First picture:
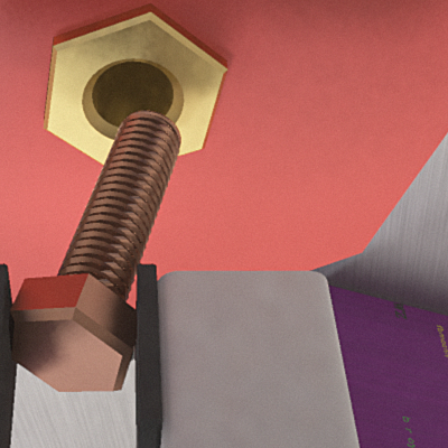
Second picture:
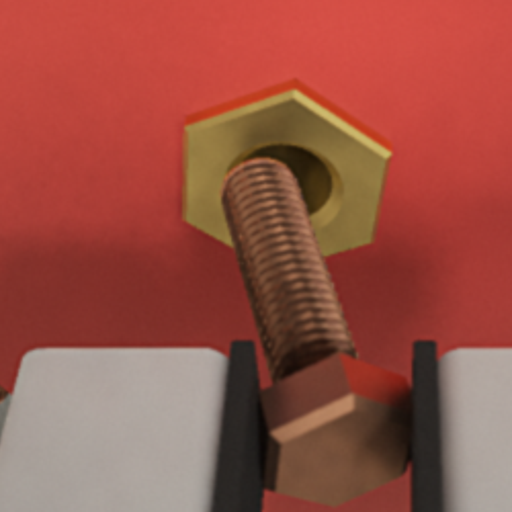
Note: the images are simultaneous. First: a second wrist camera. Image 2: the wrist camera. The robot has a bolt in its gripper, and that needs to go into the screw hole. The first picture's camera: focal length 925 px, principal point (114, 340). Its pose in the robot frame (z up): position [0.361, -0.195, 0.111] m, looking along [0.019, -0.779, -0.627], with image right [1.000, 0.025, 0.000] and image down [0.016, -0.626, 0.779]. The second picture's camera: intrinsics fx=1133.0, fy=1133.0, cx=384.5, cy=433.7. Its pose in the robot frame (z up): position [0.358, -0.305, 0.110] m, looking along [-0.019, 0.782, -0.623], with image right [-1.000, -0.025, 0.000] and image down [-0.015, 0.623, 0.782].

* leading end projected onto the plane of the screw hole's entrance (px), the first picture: (150, 120)
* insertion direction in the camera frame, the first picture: [0.00, -0.78, 0.63]
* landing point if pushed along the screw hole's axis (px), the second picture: (260, 170)
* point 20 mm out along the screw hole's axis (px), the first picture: (136, 261)
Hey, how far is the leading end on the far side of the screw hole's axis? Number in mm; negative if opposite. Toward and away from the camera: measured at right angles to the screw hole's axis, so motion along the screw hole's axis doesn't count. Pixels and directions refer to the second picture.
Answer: -1.7
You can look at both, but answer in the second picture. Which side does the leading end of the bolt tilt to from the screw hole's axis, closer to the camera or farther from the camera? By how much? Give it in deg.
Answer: farther, 3°
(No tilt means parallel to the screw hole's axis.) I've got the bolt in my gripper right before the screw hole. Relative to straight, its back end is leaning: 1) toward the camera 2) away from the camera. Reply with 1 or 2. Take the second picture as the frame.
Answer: 1
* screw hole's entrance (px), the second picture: (283, 190)
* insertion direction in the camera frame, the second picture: [0.00, -0.78, 0.62]
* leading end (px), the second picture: (257, 189)
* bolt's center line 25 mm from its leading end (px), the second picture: (337, 440)
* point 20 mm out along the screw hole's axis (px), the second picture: (267, 385)
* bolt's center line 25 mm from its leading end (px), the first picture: (71, 341)
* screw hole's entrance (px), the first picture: (132, 102)
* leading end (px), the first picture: (151, 135)
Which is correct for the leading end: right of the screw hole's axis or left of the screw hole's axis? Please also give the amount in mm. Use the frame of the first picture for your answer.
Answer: right, 1.6 mm
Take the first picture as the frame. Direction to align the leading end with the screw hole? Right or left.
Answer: left
